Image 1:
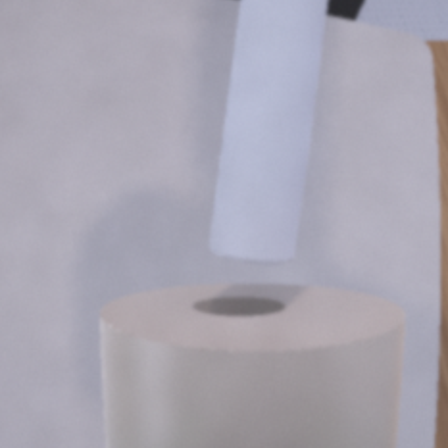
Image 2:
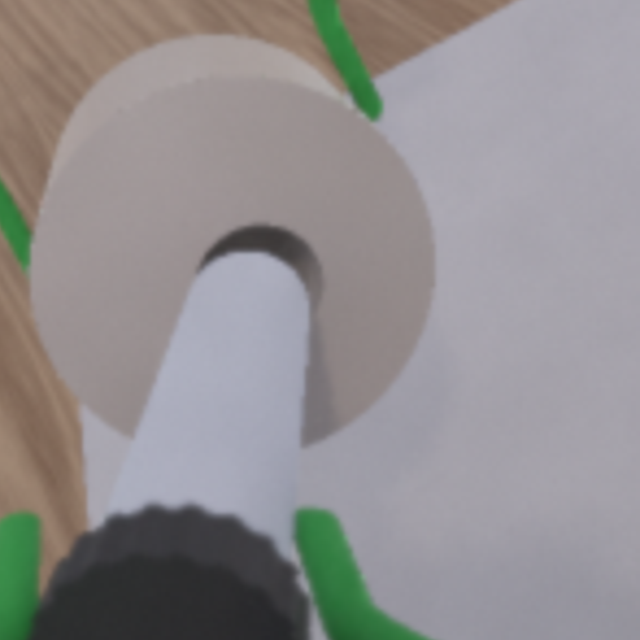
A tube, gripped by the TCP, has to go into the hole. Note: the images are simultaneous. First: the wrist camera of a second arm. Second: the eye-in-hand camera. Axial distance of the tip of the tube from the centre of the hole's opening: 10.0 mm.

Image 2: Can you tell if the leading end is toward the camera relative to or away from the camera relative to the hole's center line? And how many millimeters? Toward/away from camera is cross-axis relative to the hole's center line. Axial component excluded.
Toward, 0.7 mm
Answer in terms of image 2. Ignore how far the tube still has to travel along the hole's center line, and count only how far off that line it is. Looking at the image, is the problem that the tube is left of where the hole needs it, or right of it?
It's left of it.
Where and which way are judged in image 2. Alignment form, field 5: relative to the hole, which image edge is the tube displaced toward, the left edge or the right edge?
Left edge
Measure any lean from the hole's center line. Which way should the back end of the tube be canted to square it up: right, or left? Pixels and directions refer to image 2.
It should be canted right.
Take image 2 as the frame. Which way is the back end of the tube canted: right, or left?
It's canted left.
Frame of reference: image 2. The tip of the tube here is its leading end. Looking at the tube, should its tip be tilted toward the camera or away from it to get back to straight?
toward
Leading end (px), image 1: (250, 255)
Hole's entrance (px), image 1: (239, 305)
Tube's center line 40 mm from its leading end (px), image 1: (278, 47)
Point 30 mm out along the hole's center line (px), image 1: (239, 151)
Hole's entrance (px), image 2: (259, 286)
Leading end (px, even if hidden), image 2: (248, 308)
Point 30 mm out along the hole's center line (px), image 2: (282, 358)
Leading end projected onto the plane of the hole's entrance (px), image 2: (242, 286)
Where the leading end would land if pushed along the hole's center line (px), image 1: (250, 306)
